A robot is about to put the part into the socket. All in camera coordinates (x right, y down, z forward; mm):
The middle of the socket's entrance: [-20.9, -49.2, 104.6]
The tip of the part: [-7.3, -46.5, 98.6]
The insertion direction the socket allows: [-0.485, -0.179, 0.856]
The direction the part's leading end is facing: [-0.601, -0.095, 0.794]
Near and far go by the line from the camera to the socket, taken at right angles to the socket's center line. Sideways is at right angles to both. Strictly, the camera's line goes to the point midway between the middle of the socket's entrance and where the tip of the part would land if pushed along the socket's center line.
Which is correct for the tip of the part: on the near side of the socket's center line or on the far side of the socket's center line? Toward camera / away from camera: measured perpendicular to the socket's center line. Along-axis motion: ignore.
far side

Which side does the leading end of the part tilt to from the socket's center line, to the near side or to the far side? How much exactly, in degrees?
9° to the near side

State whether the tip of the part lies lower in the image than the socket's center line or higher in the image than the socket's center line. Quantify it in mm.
5.9 mm lower
